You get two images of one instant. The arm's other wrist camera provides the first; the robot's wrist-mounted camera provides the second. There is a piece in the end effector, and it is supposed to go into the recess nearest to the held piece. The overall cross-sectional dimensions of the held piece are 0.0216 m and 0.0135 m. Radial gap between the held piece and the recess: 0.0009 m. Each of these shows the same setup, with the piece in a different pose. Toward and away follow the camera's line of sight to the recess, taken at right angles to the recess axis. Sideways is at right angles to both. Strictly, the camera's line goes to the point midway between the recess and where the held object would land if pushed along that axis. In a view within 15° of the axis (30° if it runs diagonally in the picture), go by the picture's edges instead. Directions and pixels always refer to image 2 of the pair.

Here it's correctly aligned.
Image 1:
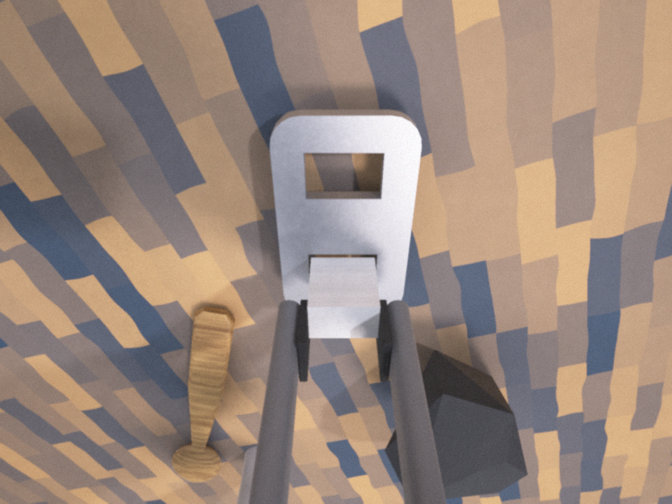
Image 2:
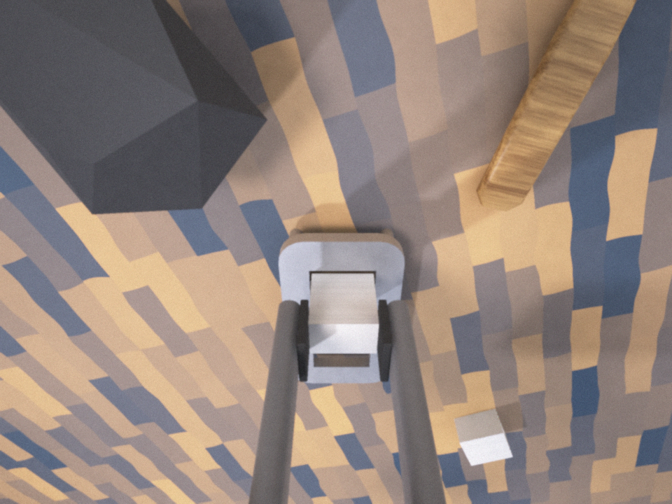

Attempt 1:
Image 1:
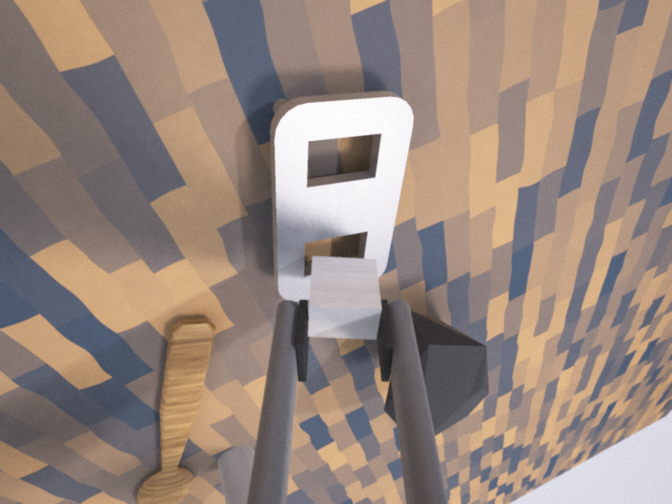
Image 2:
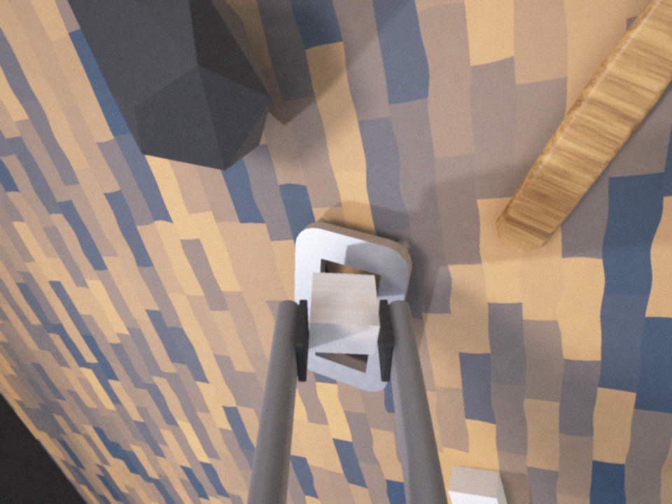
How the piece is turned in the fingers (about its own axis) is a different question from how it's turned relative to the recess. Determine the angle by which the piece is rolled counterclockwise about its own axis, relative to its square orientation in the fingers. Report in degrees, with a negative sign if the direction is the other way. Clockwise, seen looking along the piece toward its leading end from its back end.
-4

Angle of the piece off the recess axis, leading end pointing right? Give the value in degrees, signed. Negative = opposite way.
-21

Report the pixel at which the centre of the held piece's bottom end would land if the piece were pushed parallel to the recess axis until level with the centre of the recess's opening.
(349, 277)

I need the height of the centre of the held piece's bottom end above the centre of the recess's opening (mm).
7.2

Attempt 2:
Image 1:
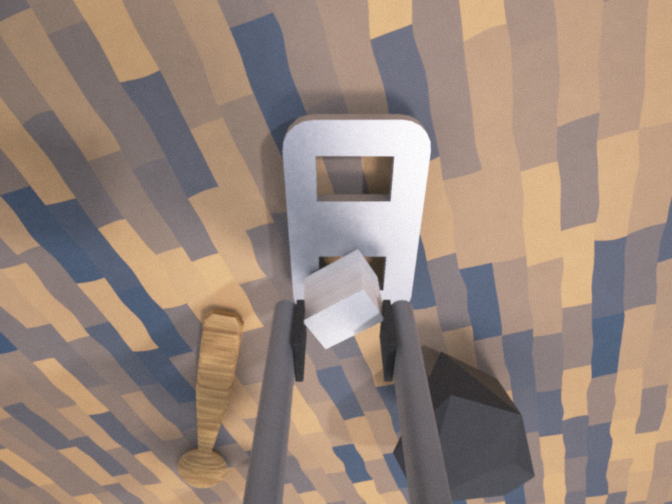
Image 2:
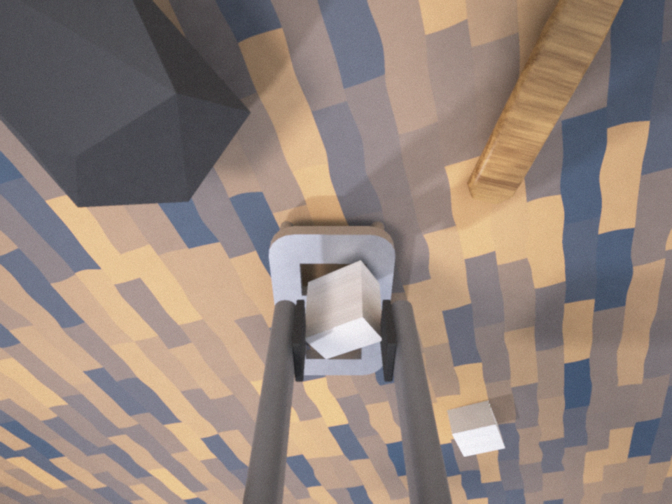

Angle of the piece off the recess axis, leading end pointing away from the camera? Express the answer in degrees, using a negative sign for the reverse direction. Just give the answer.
-6

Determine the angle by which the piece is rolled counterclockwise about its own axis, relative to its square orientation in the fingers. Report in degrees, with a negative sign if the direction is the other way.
32

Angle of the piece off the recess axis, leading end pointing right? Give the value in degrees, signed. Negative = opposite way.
1

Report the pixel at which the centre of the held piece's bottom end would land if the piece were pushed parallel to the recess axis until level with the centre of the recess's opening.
(343, 279)

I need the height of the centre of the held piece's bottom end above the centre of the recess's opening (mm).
1.6
